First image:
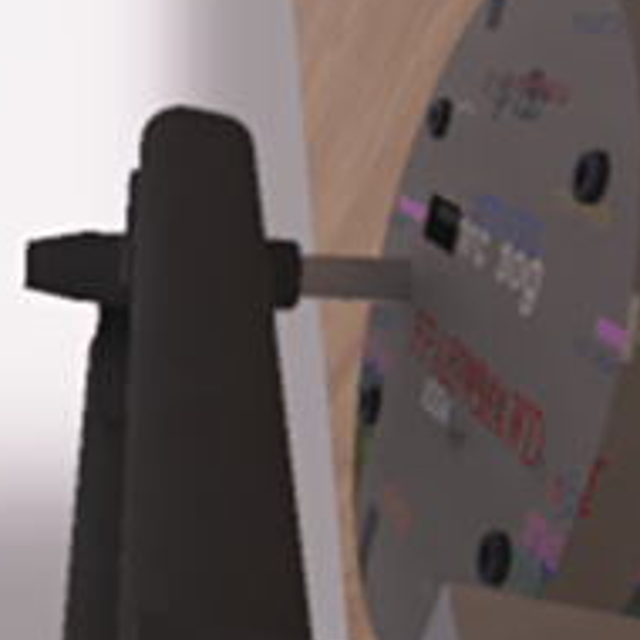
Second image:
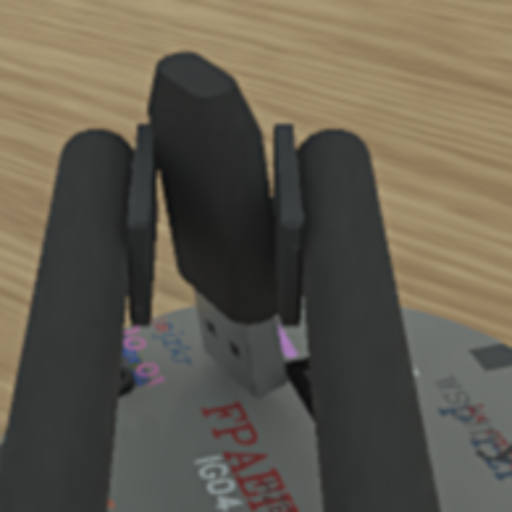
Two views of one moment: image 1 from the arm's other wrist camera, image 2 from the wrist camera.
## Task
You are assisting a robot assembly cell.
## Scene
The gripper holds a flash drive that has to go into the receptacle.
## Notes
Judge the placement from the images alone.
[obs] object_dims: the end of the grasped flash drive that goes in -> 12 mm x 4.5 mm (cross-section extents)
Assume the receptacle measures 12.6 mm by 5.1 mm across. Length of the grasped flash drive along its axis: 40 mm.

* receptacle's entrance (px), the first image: (442,223)
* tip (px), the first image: (397,281)
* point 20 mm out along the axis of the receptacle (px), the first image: (260,185)
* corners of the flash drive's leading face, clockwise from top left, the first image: (384,262), (411,258), (410,301), (383,302)
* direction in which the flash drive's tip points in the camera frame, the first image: [0.99, 0.05, 0.10]
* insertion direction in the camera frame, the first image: [0.97, 0.20, 0.13]
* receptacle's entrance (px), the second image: (316,389)
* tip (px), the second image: (245,367)
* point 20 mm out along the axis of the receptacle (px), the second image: (323,247)
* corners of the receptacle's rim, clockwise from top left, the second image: (278,363), (316,355), (356,417), (316,426)
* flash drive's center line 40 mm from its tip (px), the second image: (195,76)
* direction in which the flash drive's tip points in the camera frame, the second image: [0.14, 0.86, 0.48]
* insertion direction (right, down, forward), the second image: [-0.01, 0.89, 0.45]
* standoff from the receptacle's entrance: 2 mm
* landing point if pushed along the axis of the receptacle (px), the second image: (245,382)
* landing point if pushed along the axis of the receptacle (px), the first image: (415,285)

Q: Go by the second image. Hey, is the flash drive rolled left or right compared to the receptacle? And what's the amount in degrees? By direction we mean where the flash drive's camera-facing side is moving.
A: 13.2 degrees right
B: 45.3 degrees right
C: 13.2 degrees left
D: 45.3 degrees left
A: A

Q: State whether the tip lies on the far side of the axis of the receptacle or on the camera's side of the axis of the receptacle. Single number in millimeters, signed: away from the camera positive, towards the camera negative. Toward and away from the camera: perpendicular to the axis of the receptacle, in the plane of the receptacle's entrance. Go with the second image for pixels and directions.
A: 1

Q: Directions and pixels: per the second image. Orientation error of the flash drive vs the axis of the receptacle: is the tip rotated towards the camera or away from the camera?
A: away

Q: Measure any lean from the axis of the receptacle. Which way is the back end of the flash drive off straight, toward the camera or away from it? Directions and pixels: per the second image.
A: Toward the camera, by 2.7°.

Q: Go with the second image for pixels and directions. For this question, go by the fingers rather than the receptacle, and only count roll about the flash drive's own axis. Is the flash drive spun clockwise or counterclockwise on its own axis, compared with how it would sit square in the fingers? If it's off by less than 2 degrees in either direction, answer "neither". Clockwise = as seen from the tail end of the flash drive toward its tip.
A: counterclockwise

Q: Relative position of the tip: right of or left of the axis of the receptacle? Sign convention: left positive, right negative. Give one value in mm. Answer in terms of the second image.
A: 9

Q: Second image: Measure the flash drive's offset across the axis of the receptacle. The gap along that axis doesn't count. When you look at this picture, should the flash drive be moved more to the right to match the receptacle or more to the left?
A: right

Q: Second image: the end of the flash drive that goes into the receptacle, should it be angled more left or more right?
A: left

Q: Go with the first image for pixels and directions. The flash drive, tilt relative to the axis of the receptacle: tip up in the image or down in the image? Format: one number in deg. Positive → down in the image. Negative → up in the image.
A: -8.8
